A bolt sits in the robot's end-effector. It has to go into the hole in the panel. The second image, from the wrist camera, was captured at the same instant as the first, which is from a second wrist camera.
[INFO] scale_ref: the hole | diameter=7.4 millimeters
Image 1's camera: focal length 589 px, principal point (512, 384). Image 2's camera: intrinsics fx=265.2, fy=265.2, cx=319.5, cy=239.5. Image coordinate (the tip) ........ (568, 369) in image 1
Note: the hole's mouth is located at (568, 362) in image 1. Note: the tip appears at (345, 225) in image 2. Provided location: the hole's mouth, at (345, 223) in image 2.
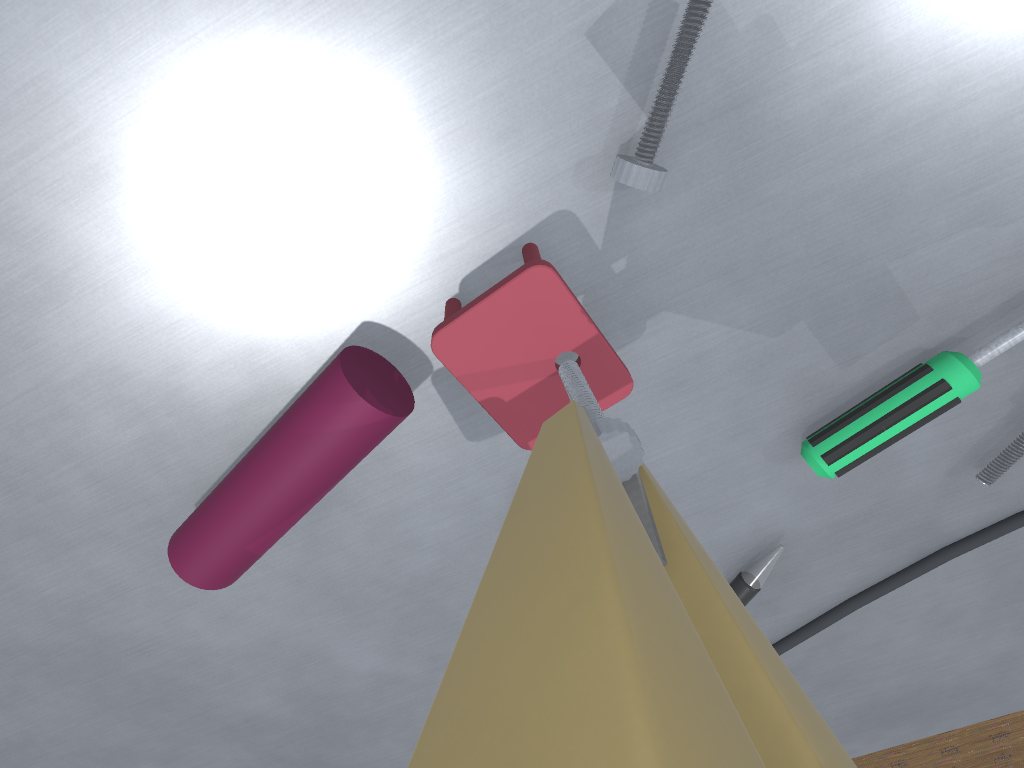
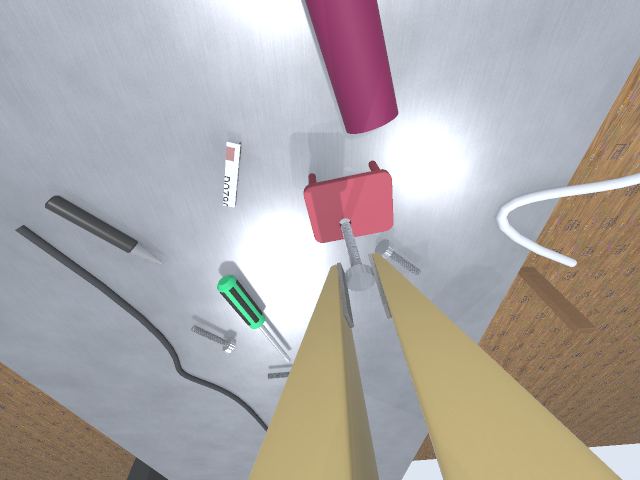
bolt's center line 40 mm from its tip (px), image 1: (606, 449)
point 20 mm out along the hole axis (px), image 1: (579, 402)
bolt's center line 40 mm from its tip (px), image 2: (359, 276)
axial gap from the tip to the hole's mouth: 0.003 m
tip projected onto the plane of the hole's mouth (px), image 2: (345, 222)
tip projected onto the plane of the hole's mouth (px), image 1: (566, 363)
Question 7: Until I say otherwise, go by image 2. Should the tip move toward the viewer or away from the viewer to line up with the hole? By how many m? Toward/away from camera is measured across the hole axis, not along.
0.000 m
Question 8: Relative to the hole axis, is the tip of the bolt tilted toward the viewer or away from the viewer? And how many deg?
toward, 6 degrees
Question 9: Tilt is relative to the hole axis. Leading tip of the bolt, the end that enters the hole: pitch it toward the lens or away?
Away
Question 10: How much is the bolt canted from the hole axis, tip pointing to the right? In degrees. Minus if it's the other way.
-1
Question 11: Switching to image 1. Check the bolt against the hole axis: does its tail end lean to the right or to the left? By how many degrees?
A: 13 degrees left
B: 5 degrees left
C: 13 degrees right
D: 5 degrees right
D
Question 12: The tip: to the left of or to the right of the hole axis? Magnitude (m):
0.000 m
